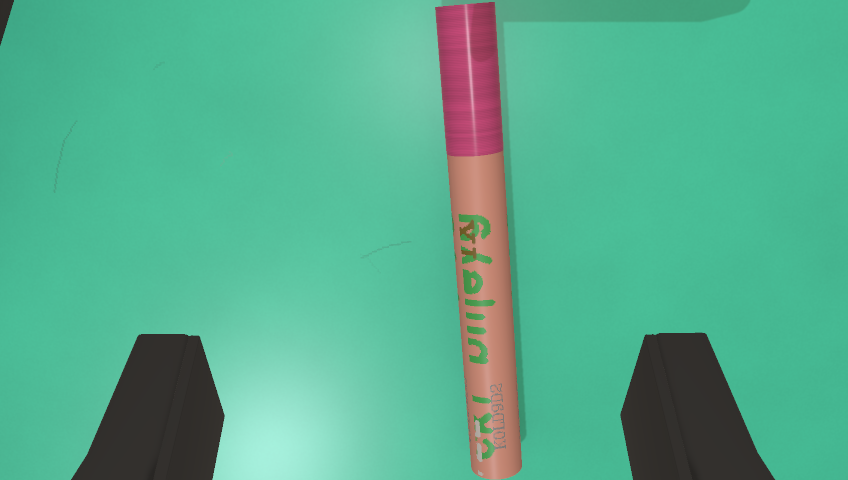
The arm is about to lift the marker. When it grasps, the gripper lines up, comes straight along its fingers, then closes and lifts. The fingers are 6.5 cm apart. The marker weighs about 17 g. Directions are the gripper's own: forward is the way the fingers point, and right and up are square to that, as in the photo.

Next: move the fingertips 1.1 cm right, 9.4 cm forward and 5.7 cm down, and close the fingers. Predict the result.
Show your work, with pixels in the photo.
Open fingertips: (345, 219) and (572, 218)
Their height above the table: 1.0 cm
Way in: clear.
The fingers overlap it by 1.3 cm from their tips.
Width at the pads: 1.6 cm
Once gripped, the pads press on it about 5° from head-on.
Weight: about 17 g
Center of mass: (481, 251)
The pads can hold that.
Answer: It's held firmly, and lifts cleanly.

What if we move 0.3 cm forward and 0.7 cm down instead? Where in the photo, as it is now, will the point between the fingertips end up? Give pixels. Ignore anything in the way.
(422, 386)

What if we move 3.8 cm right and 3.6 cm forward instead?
(623, 216)
